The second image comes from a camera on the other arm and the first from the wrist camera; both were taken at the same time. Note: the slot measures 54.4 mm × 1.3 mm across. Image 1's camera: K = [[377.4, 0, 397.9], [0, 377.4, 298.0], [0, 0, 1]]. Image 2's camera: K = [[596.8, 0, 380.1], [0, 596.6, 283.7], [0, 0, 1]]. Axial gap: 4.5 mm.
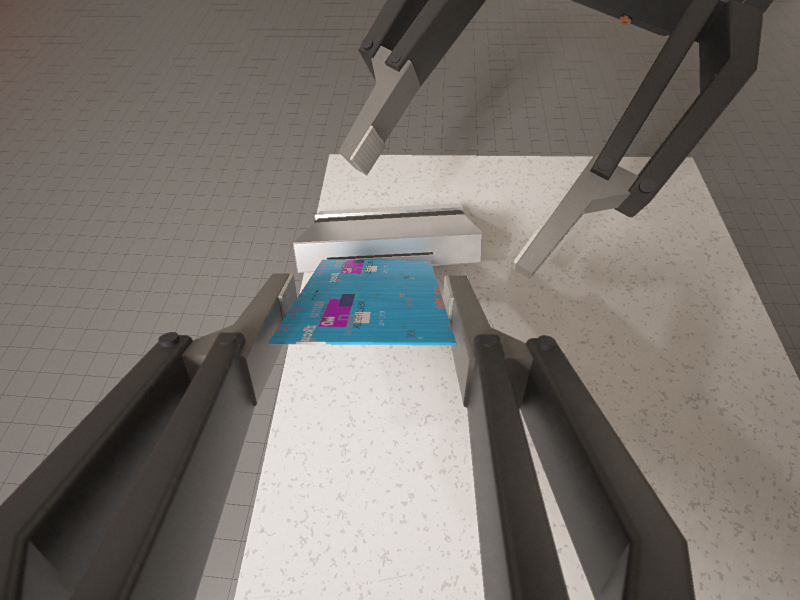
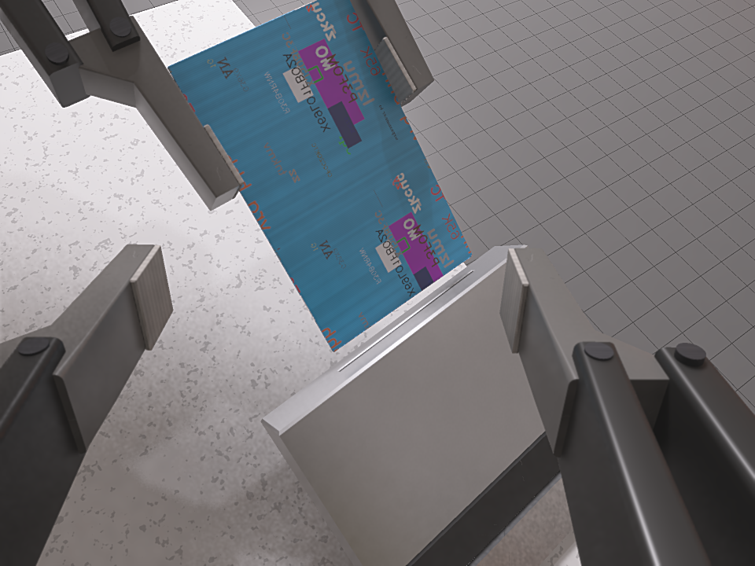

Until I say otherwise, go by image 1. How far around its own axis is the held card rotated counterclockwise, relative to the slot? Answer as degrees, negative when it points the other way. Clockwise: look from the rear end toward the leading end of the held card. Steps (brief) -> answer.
Across its leading end, its midline runs from [325, 260] to [427, 261]
Matched to the slot, that would run from [325, 263] to [427, 257]
So it's rolled about 4° clockwise
So: -4
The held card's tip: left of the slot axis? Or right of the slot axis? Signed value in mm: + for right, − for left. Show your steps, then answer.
Leading end at [376, 260], slot at [380, 256]
Gap along the axis ≈ 4.5 mm
Pushed straight in, it lands at [376, 258]
Its miss has a component of 3.1 px left
Scale that way ≈ 1.97 px/mm
Offset = 3.1 / 1.97 = 1.6 mm
So: -1.6
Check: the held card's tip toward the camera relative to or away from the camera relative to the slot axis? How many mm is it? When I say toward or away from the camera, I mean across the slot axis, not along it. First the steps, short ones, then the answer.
Image 1: leading end at [376, 260], slot at [380, 256]
Image 2: leading end at [406, 301], slot at [409, 317]
Let g be the gap along the axis, d the offset away from image 1's camera, and s the offset to the right in image 1
s ≈ -1.6 mm
In image 1 it looks 2.4 mm out along the axis: 0.27 g + 0.96 d + 0.01 s = 2.4
In image 2 it looks 4.8 mm out along the axis: 0.94 g + 0.33 d - 0.07 s = 4.8
Solving: g = 4.6 mm, d = 1.2 mm
So: 1.2 mm away
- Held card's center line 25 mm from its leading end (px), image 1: [373, 276]
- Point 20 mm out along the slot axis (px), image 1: [378, 267]
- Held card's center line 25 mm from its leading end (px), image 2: [367, 228]
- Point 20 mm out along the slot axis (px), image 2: [379, 260]
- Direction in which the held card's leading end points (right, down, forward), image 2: [0.46, 0.85, 0.27]
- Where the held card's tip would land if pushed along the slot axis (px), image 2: [412, 314]
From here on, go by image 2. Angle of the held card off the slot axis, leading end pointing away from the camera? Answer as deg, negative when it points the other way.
0
